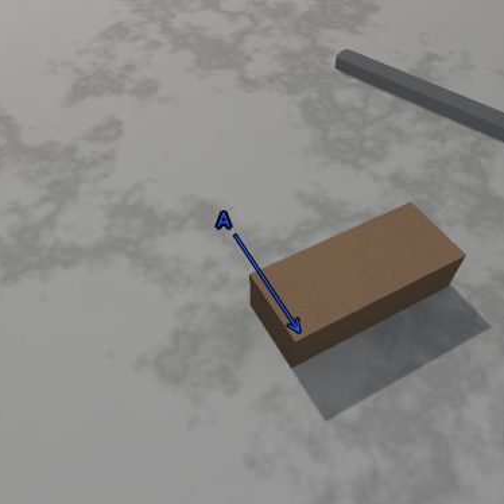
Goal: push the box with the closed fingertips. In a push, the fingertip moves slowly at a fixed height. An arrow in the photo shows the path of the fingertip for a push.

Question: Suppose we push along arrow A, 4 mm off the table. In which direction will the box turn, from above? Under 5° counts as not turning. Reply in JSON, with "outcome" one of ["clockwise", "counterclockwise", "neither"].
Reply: {"outcome": "counterclockwise"}
